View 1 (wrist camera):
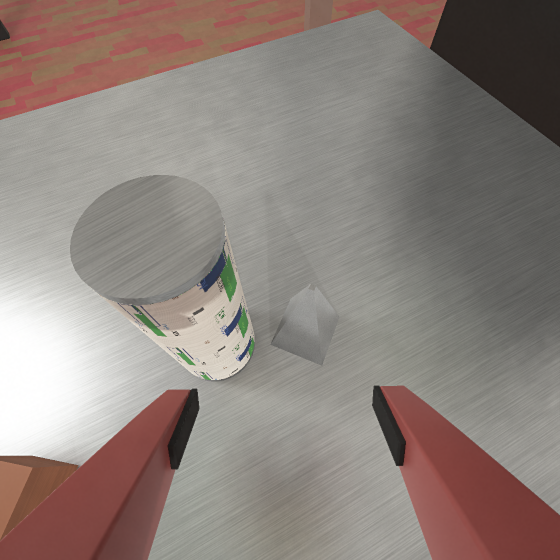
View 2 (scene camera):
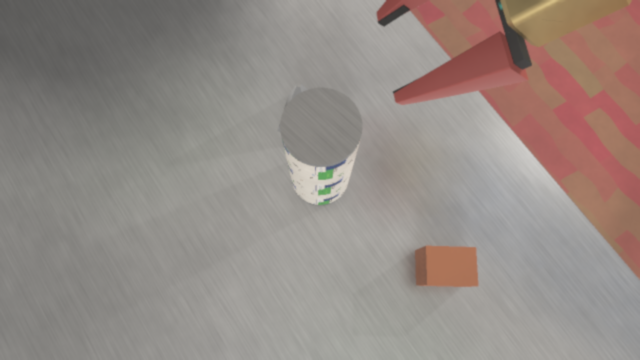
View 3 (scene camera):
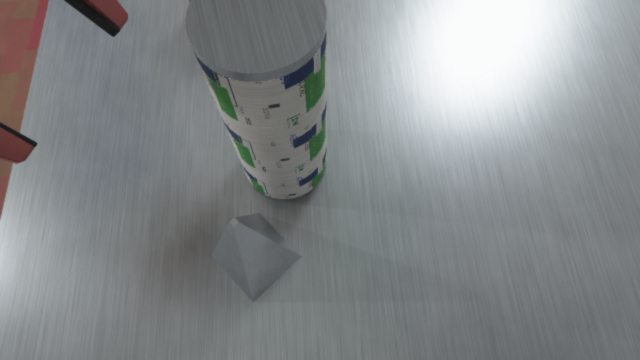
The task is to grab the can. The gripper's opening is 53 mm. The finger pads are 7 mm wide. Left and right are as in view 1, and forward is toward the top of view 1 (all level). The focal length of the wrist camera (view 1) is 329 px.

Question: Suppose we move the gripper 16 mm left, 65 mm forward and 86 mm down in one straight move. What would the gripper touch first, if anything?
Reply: The can

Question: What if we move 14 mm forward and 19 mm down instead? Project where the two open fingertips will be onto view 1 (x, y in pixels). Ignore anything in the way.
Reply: (216, 365) and (356, 363)

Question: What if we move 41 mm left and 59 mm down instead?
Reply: (140, 417) and (254, 415)
